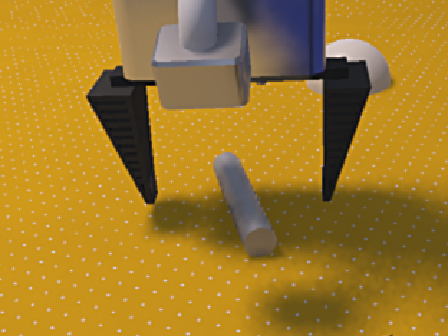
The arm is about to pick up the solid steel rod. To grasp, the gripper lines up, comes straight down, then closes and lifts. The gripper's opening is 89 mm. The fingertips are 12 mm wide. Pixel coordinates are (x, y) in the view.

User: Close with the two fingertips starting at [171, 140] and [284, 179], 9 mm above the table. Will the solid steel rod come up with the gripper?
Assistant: No
